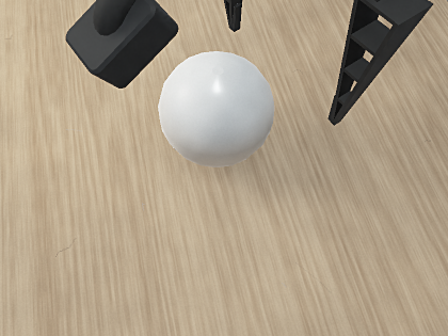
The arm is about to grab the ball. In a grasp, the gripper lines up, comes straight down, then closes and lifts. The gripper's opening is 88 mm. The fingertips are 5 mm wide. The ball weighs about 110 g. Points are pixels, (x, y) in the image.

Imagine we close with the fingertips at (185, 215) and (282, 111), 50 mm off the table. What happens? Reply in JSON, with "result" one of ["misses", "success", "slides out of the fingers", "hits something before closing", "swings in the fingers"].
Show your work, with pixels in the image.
Way in: clear.
Between the pads: nothing. They close 3 mm to the side of it.
Answer: {"result": "misses"}
